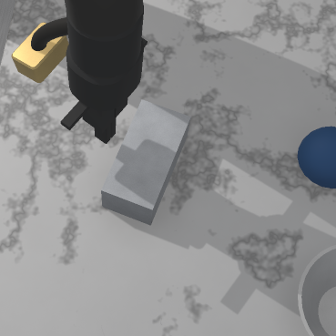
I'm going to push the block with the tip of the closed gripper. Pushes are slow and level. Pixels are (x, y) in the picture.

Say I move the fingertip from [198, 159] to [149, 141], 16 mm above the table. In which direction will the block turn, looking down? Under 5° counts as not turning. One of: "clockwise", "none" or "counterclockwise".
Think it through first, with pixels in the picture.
In the picture, it goes mostly left.
The center of mass is at [146, 162].
The push's line passes above the center of mass.
Pushing left, above the center of mass, turns it counterclockwise.
Answer: counterclockwise
